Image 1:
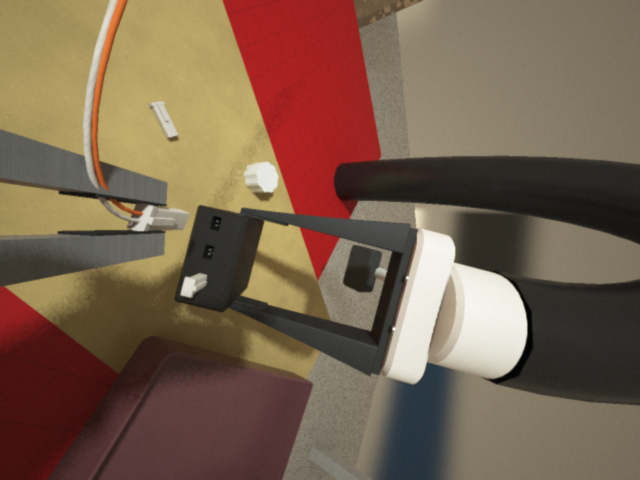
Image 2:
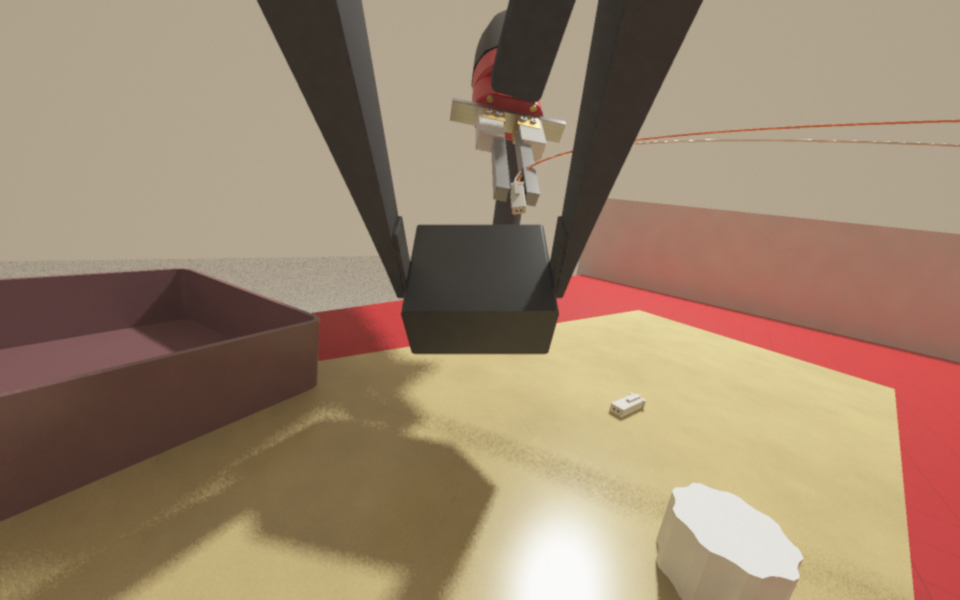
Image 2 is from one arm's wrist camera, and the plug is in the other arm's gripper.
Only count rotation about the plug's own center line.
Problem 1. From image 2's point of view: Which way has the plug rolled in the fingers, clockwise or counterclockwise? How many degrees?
counterclockwise, 19°
